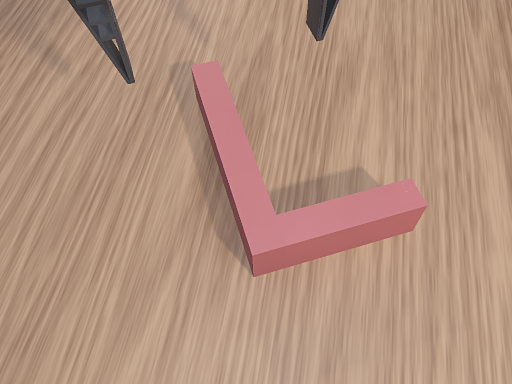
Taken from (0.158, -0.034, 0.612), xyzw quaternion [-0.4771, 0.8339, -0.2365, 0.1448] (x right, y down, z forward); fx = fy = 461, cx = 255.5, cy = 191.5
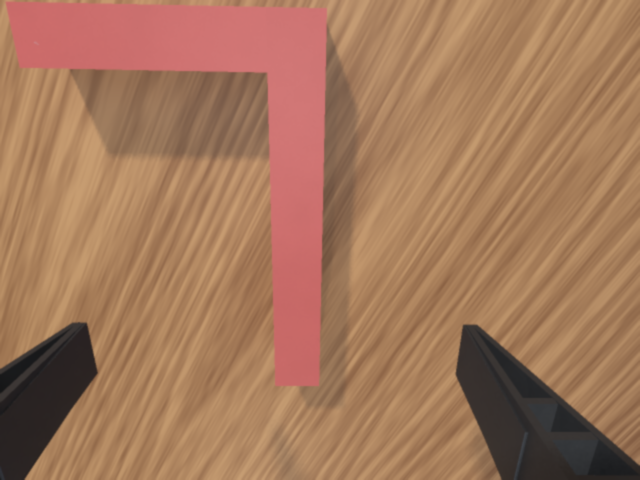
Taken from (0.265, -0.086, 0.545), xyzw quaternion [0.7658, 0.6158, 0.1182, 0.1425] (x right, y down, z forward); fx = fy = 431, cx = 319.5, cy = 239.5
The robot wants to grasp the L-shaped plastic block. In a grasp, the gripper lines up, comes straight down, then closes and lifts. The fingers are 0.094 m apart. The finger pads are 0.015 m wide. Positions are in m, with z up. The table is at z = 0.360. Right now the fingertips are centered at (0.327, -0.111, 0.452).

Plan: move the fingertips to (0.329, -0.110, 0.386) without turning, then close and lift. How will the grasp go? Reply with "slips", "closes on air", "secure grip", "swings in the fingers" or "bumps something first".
secure grip

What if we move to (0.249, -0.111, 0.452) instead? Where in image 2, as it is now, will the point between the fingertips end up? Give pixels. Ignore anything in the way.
(174, 15)

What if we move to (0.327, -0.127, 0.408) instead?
(242, 283)
